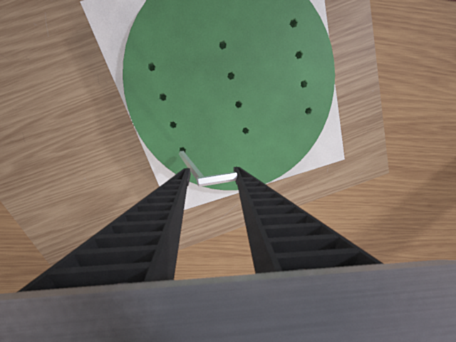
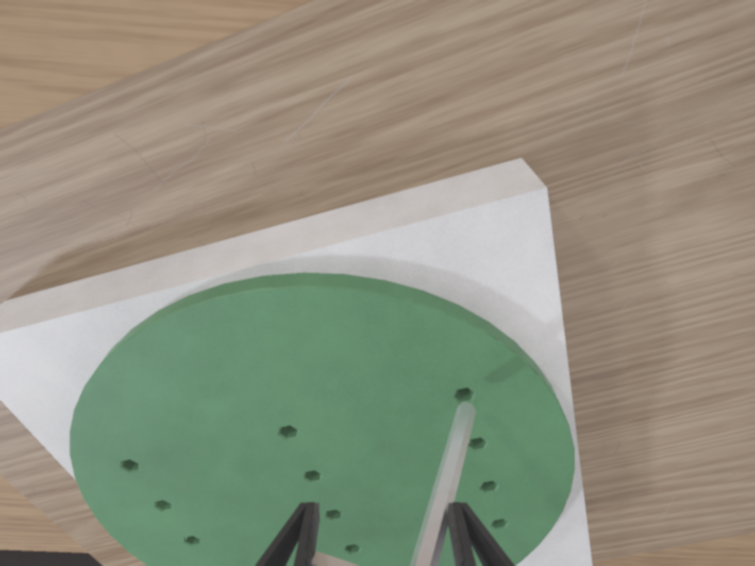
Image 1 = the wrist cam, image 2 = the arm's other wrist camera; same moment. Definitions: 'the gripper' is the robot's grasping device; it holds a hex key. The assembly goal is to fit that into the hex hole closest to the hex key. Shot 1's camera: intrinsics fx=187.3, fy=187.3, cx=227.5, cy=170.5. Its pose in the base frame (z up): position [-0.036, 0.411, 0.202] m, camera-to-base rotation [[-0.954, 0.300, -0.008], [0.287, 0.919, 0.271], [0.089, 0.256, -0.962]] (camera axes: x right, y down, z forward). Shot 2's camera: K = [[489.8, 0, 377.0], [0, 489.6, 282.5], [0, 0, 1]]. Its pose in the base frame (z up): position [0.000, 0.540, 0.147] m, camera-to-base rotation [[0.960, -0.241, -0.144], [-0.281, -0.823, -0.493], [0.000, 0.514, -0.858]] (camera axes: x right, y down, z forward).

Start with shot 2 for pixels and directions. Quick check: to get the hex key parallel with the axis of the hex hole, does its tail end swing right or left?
right
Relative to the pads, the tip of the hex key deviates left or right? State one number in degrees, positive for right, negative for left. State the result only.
+19
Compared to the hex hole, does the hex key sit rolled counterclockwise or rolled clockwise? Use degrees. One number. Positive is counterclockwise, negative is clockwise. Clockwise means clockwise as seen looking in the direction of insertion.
-16
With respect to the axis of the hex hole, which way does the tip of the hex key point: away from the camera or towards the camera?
away
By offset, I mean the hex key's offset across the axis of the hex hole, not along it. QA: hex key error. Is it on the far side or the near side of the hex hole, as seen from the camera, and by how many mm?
Near side, 1.9 mm
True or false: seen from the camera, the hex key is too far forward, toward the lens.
True
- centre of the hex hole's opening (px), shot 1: (182, 150)
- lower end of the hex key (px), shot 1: (181, 153)
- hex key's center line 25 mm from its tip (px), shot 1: (188, 162)
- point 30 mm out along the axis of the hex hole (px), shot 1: (176, 156)
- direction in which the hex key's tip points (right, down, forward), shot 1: [-0.41, -0.34, 0.85]
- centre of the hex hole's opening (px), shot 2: (464, 395)
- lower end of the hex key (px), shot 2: (467, 408)
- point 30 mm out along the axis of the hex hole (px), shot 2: (482, 477)
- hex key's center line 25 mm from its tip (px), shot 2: (450, 468)
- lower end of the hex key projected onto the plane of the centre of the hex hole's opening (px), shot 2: (463, 391)
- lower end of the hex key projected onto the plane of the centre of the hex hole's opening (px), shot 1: (183, 152)
